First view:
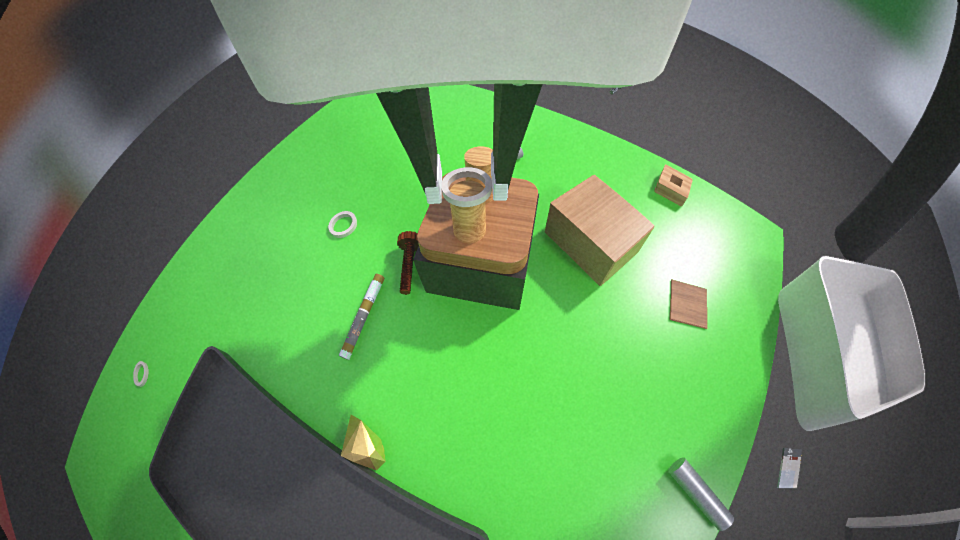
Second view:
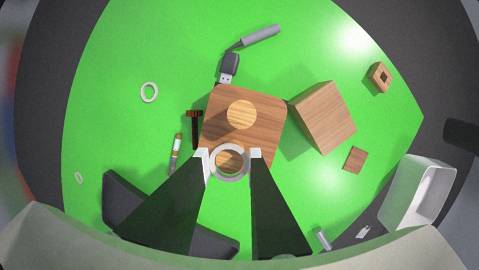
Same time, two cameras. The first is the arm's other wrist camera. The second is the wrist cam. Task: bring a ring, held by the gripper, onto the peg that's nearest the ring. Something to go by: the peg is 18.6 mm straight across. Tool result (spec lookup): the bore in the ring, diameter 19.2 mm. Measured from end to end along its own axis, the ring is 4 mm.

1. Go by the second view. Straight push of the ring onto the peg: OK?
Yes. It's lined up and straight, so push it straight on.

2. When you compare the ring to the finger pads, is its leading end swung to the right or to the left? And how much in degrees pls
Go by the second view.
Can't tell exactly from this view: probably between 30° left and 7° right. I'd look again from closer, or from another side.
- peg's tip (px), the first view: x=467, y=192
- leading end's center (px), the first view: x=467, y=189
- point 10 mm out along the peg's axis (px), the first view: x=466, y=177
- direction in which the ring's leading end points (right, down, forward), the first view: [0.01, 0.54, 0.84]
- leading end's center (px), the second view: x=229, y=162
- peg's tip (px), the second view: x=229, y=160
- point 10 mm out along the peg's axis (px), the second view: x=228, y=166
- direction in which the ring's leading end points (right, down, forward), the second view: [0.02, -0.16, 0.99]
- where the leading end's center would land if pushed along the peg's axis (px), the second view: x=229, y=161
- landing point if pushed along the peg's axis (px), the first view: x=467, y=192
